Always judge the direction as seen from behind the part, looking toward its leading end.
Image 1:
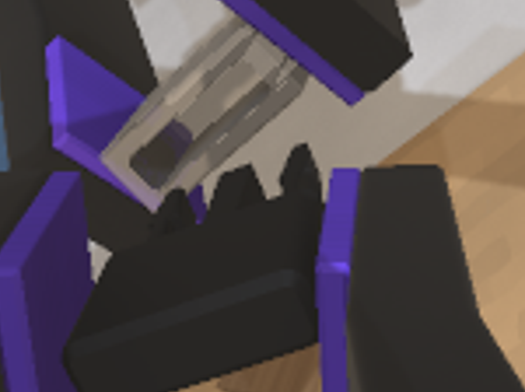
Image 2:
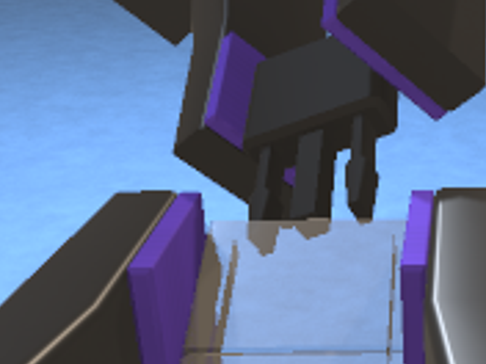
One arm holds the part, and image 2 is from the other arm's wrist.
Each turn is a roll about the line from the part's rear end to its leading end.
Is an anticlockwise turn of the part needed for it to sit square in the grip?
No
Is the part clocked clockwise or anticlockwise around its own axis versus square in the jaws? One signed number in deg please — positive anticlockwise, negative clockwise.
19
